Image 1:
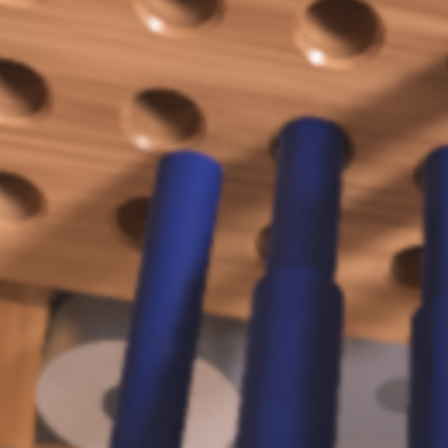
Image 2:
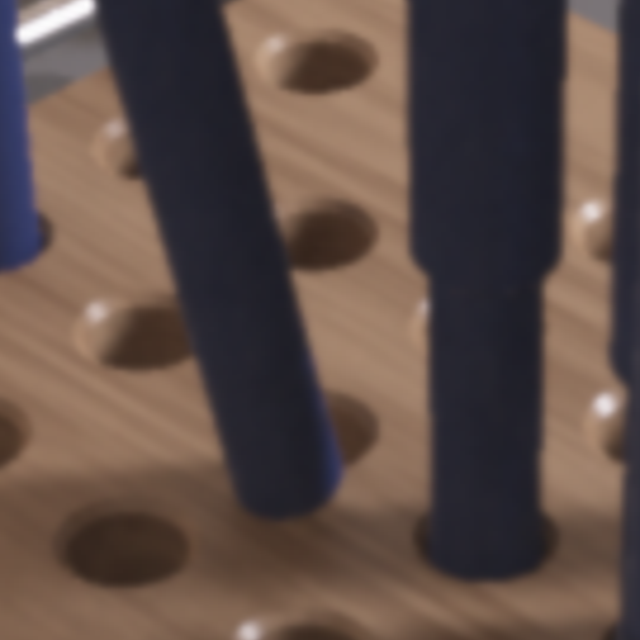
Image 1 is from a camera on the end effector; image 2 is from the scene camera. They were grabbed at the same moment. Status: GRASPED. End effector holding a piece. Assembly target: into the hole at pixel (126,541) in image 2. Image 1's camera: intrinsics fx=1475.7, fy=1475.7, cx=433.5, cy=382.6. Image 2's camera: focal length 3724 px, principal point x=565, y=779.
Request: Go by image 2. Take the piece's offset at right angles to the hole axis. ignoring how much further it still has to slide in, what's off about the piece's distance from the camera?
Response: it's too far

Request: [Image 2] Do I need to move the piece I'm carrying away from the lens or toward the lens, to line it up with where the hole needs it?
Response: I need to move it toward the lens.

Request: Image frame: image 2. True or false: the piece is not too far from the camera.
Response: False

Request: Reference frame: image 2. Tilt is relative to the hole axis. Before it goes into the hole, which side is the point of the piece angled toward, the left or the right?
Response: It's angled toward the right.

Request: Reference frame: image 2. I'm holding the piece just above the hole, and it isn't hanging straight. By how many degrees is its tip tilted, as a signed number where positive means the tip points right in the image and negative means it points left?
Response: 9°

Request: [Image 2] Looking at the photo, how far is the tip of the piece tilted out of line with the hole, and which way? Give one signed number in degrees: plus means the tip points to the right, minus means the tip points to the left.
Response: 9°

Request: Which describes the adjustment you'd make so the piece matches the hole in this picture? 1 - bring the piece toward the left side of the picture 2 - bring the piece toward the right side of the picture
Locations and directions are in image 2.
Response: 1

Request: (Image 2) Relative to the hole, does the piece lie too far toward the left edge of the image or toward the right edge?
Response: It lies too far toward the right edge.

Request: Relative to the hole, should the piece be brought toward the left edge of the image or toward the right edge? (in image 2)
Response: It should be brought toward the left edge.

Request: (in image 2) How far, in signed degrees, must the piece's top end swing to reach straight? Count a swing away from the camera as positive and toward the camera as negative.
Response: +8°

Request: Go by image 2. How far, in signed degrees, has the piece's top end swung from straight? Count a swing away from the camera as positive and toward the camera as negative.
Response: -8°

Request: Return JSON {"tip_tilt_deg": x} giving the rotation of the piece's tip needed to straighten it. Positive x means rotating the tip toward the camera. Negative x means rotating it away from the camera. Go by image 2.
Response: {"tip_tilt_deg": 8}
